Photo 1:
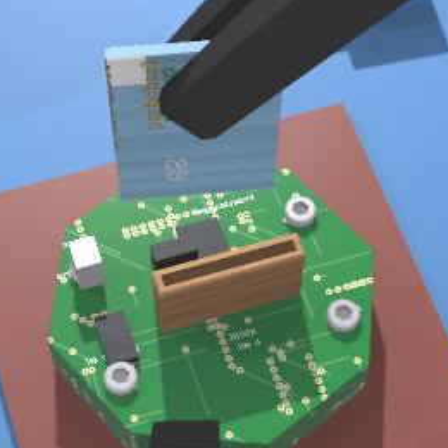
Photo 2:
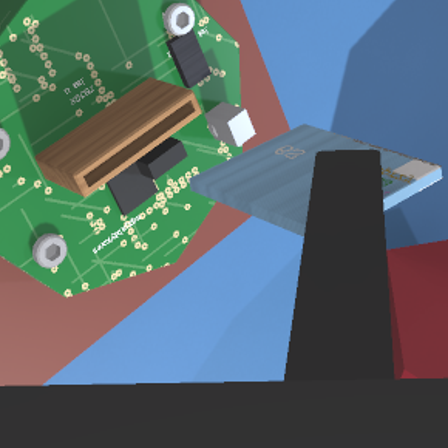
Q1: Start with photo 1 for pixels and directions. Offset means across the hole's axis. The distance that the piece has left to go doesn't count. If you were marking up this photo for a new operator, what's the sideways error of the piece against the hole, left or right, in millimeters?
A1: Left, 5.5 mm

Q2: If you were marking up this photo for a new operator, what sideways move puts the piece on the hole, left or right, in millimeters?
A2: Right, 5.5 mm

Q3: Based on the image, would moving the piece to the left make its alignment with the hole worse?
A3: Yes

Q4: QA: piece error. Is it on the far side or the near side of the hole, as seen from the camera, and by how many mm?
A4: Near side, 1.4 mm

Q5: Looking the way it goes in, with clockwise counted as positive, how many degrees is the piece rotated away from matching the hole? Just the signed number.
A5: +12
